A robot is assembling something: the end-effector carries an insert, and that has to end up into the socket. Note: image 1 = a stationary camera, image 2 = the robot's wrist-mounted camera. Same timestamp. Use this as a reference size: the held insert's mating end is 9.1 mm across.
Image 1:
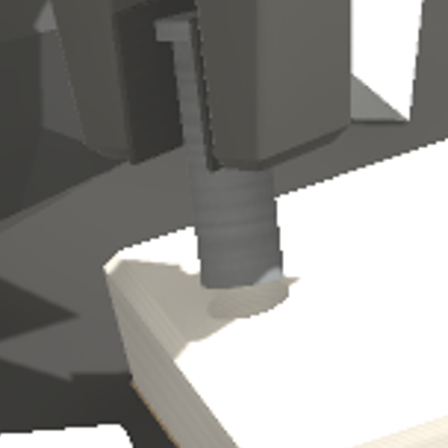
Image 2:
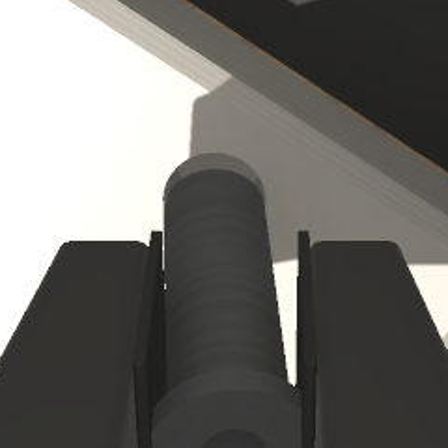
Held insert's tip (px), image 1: [243, 280]
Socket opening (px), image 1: [248, 300]
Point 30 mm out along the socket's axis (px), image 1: [183, 44]
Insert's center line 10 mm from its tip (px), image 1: [232, 188]
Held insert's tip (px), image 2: [213, 211]
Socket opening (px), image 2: [214, 201]
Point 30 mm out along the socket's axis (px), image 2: [199, 357]
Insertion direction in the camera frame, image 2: [0.00, -0.35, 0.94]
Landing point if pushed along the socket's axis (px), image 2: [214, 201]
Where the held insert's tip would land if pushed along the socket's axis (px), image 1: [248, 300]
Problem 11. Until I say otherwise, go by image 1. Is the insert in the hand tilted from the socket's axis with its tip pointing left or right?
Left
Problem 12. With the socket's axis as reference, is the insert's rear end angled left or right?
Right
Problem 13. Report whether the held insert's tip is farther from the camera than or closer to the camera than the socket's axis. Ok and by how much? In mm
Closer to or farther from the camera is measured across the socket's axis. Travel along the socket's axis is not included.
0 mm
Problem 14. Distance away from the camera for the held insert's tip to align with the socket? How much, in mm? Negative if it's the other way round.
0
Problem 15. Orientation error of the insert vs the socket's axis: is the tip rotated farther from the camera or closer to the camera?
Closer
